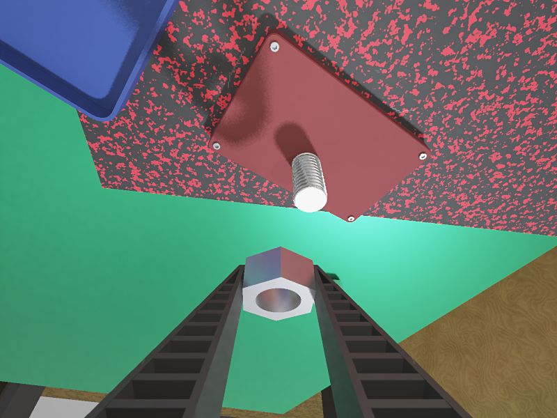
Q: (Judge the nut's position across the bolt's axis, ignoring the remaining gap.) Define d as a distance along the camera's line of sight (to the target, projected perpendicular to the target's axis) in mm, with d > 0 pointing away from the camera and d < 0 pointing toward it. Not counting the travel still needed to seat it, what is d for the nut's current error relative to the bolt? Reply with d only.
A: 9.4
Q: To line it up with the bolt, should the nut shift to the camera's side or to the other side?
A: the camera's side
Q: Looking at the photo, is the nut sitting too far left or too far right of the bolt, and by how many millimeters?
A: Too far left, 19.5 mm
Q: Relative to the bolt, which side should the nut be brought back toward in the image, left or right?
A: Right
